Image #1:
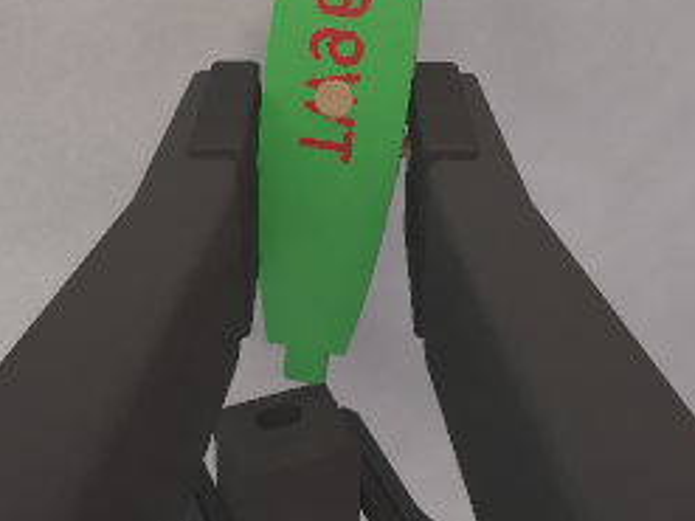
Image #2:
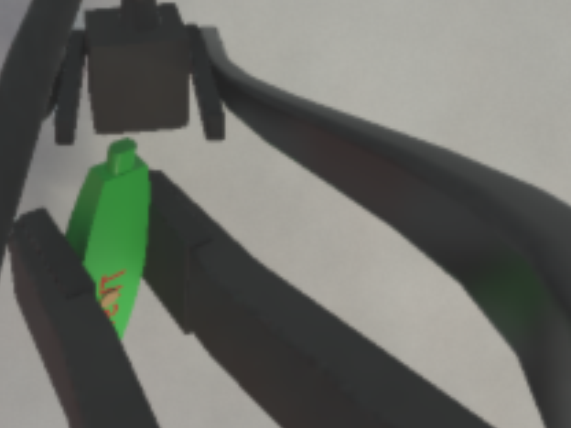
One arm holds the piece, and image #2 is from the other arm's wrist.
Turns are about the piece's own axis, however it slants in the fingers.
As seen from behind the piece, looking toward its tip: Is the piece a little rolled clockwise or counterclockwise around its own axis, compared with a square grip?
Clockwise

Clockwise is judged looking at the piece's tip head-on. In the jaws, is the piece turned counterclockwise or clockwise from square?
Counterclockwise

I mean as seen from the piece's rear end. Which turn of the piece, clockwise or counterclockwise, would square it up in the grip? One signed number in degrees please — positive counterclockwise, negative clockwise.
+8
